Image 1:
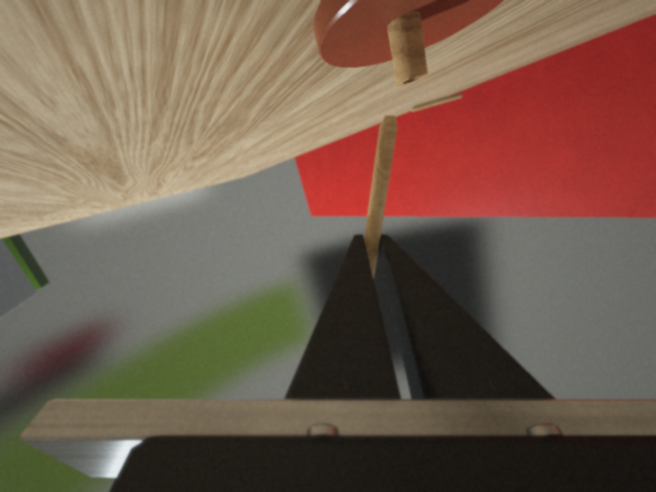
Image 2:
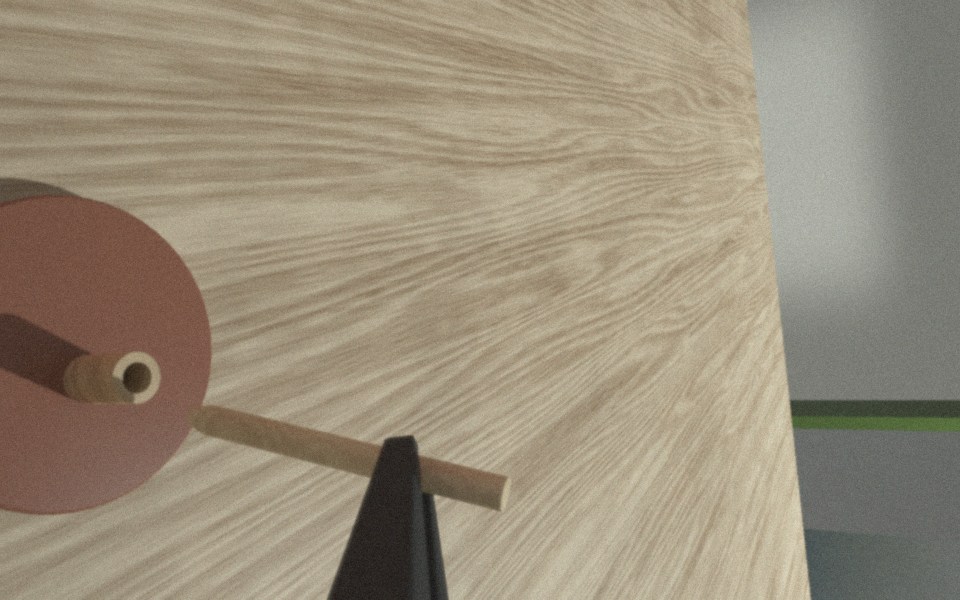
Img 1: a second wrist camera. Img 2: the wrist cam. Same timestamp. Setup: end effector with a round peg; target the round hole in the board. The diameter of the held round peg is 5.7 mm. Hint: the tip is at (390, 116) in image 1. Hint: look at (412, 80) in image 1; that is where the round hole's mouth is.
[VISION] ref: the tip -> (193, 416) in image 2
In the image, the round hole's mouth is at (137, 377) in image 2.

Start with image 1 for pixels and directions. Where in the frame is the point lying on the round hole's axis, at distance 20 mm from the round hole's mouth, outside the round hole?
(421, 144)

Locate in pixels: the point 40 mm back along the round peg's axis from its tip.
(372, 234)

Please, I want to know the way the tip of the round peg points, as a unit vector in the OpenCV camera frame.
[0.09, -0.95, -0.29]

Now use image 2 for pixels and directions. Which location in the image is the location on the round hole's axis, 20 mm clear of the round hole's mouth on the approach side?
(207, 375)

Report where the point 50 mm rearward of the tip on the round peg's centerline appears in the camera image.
(443, 478)

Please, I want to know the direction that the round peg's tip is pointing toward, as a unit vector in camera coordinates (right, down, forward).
[-0.95, -0.16, 0.28]

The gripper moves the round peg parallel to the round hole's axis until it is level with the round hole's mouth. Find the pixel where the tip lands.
(164, 415)

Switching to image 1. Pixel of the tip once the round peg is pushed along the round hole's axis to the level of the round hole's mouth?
(385, 86)

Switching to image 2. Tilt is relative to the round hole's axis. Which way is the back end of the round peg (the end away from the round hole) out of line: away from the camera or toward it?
Away from the camera

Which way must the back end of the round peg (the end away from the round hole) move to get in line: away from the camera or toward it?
Toward it

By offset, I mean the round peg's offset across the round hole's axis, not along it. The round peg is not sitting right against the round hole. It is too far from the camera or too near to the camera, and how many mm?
Too far from the camera, by 6 mm.

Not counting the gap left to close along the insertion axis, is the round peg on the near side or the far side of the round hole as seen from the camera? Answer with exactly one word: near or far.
far

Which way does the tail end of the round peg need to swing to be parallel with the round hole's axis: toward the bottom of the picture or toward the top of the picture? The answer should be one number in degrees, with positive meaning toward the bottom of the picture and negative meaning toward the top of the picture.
-12

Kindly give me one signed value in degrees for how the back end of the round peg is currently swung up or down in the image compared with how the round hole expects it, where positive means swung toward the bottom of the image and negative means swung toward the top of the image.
+12°

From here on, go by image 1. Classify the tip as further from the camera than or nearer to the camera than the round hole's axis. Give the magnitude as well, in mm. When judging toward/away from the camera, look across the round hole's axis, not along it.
Nearer, 5 mm

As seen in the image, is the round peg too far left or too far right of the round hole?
Too far left

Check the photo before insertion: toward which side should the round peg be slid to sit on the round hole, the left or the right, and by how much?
The right, 8 mm
